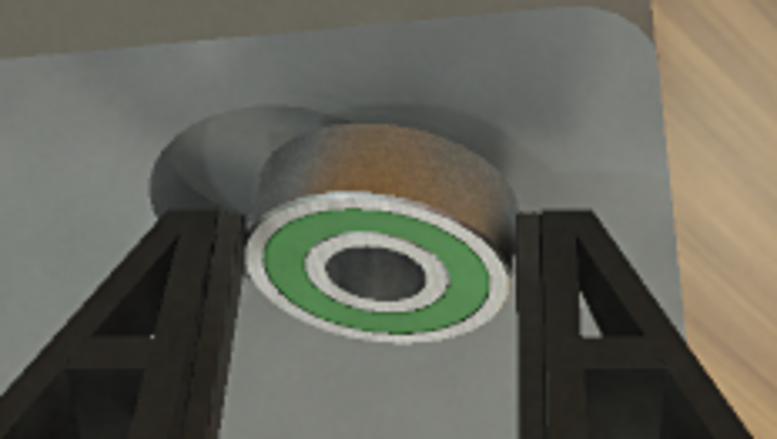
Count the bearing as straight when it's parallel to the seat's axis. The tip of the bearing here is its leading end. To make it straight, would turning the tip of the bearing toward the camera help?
No

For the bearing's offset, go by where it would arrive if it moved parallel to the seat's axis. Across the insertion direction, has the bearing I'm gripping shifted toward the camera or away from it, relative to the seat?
It has shifted toward the camera.

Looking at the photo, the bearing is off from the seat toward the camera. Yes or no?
Yes

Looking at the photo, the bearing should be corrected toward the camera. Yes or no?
No

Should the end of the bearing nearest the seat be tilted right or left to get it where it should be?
left

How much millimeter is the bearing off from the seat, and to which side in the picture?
8.7 mm to the right

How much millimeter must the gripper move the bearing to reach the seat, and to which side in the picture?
8.7 mm to the left
